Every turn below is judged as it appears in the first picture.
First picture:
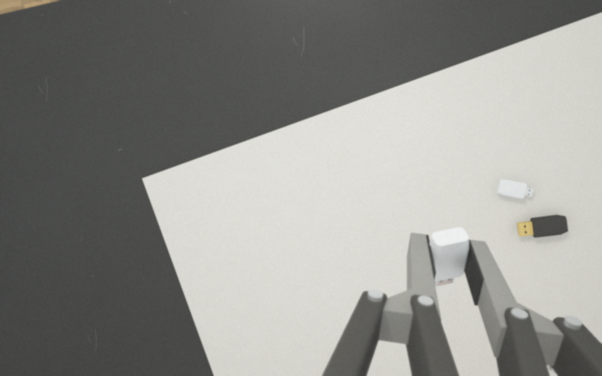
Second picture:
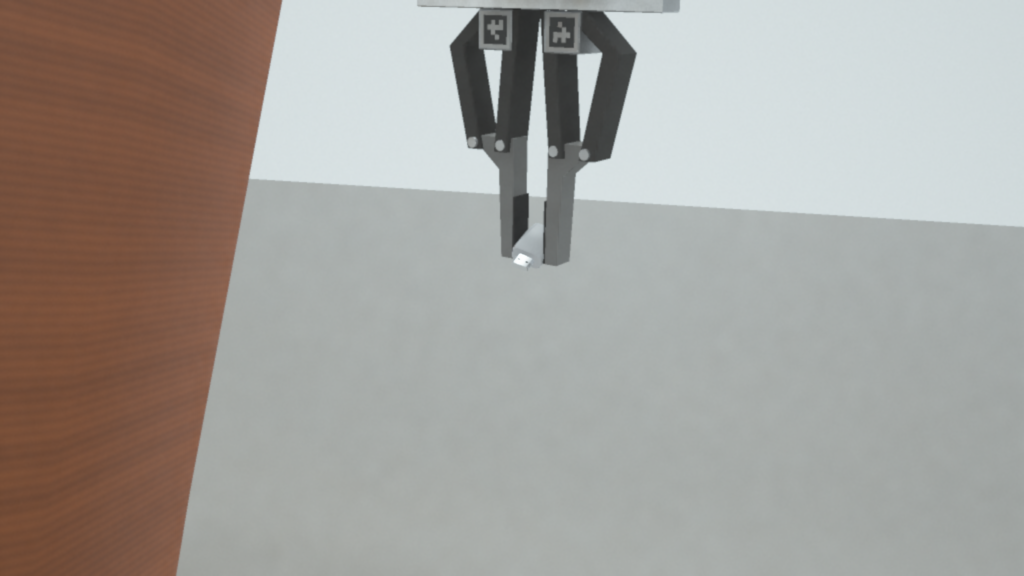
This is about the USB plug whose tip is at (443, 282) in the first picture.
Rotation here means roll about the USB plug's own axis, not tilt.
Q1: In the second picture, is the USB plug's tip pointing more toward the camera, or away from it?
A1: Toward

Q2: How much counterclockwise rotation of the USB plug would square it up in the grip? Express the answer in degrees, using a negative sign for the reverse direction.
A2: -19

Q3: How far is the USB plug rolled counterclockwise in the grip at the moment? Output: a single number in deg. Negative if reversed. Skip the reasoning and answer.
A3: 19
